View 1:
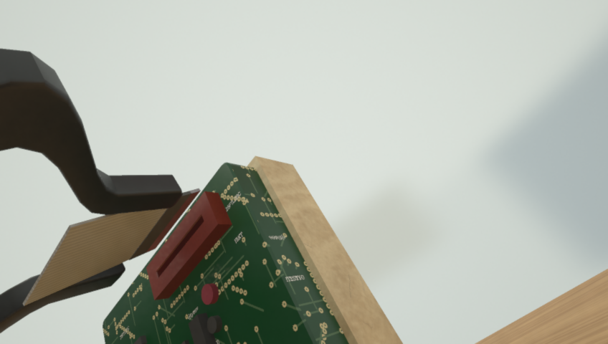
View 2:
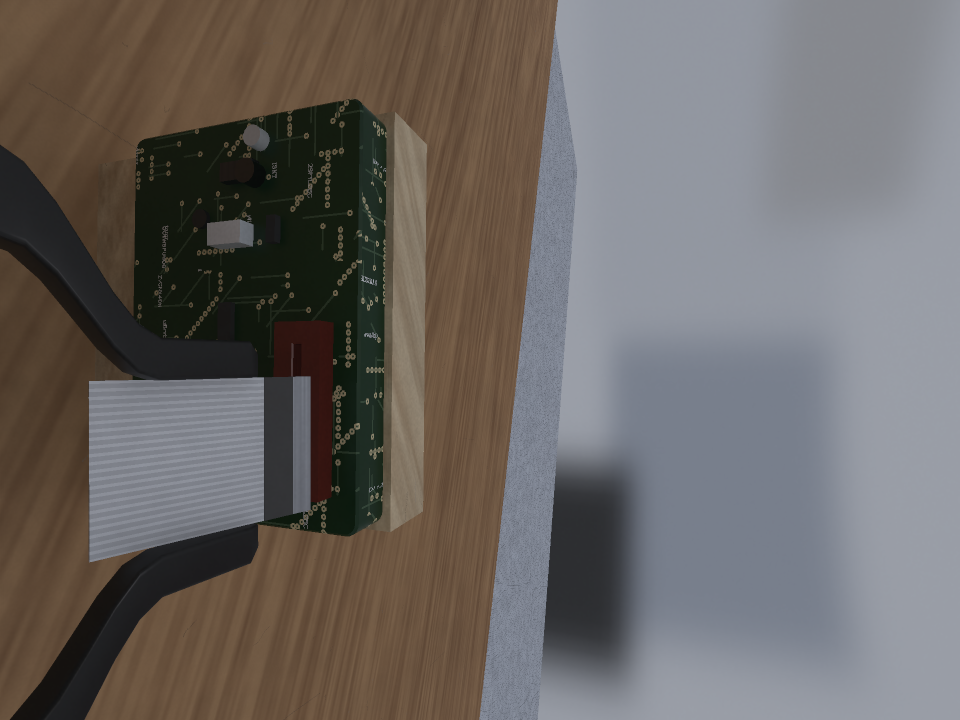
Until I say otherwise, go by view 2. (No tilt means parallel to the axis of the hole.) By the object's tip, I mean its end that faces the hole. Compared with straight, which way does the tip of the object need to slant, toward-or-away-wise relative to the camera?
Away from the camera
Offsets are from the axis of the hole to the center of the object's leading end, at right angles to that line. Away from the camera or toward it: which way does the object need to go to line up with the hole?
away
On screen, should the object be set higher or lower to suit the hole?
higher
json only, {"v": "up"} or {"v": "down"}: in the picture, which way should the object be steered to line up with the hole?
{"v": "up"}
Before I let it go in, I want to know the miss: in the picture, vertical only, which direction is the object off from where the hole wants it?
Down
